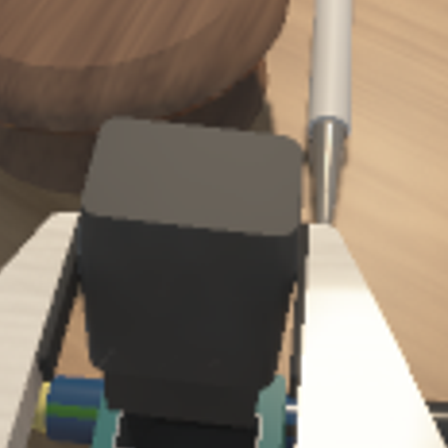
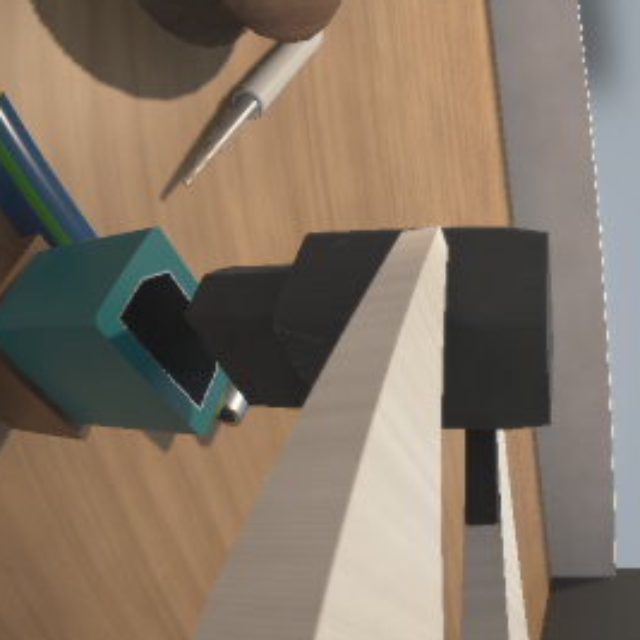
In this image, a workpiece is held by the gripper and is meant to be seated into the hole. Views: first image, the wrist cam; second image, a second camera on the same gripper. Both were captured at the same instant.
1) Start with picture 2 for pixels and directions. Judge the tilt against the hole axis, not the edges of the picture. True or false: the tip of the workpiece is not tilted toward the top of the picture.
False
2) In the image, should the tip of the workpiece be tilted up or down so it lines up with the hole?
down
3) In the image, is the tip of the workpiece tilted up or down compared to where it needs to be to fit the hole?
up
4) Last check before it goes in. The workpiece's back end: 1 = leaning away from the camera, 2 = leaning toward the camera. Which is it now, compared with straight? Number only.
1
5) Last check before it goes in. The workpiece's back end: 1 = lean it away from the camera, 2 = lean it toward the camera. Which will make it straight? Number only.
2
